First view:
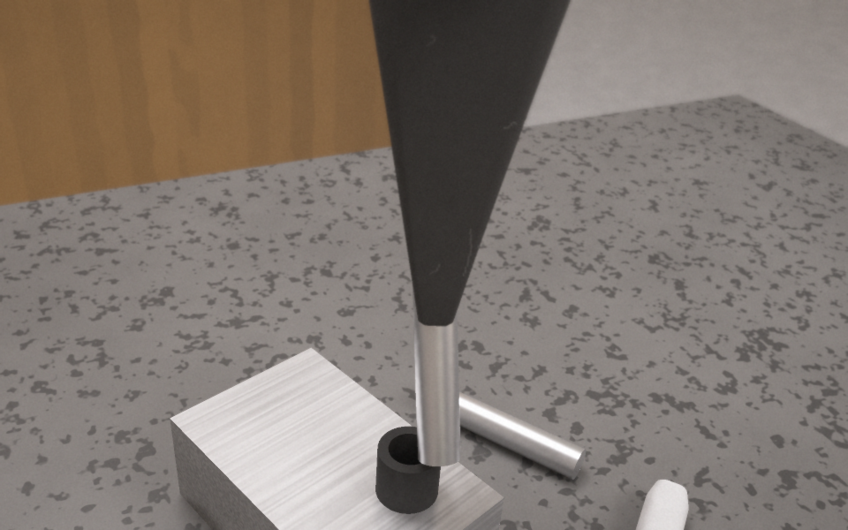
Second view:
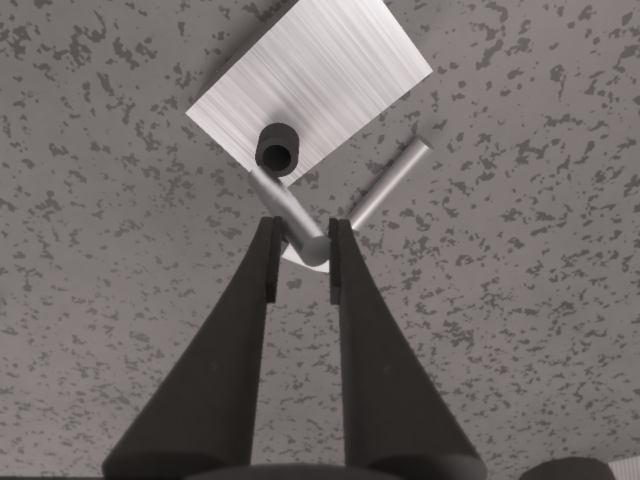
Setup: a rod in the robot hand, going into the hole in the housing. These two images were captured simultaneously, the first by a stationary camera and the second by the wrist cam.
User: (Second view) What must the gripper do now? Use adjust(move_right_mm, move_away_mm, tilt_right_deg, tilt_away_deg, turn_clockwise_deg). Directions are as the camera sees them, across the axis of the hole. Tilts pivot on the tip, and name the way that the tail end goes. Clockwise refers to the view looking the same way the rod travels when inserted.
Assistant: adjust(4.4, -7.5, -21, 9, 0)
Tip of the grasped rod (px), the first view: (439, 457)
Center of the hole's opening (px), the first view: (409, 449)
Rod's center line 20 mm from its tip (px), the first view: (436, 374)
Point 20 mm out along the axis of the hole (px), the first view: (414, 384)
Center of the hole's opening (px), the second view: (276, 158)
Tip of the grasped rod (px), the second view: (260, 178)
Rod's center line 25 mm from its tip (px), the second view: (283, 208)
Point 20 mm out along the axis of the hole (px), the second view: (272, 185)
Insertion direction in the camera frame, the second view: [-0.02, -0.58, 0.82]
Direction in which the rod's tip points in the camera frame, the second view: [-0.40, -0.47, 0.78]
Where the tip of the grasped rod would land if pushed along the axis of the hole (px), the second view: (261, 174)
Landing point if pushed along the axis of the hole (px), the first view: (438, 467)
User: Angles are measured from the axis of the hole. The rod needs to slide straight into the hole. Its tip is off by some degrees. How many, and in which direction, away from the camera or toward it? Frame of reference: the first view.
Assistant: 22.3 degrees, toward the camera.
